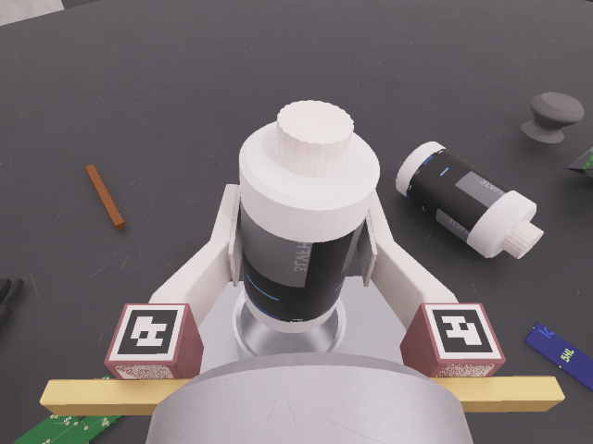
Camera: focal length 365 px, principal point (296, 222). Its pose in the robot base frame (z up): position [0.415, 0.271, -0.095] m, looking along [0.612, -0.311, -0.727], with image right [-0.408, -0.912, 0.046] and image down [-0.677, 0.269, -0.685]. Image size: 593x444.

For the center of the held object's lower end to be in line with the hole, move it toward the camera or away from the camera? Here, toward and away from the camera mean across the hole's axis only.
toward
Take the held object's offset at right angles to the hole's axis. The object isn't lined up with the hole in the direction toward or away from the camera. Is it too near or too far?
Too far
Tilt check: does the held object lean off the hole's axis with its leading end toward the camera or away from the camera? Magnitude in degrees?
away, 1 degree
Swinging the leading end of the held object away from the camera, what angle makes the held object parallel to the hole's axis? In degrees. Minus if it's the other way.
-1
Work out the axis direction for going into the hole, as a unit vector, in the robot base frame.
[0.00, 0.00, -1.00]
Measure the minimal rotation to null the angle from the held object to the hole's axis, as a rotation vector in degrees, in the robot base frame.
[-2, 2, 0]
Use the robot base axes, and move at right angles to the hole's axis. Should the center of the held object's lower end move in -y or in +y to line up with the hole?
+y
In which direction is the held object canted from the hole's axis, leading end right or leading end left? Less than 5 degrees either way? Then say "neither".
neither
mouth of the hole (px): (289, 314)
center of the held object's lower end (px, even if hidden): (290, 291)
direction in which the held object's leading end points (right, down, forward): [-0.09, 0.66, 0.74]
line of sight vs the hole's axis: 29 degrees
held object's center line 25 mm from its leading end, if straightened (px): (292, 259)
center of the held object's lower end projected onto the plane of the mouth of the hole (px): (289, 306)
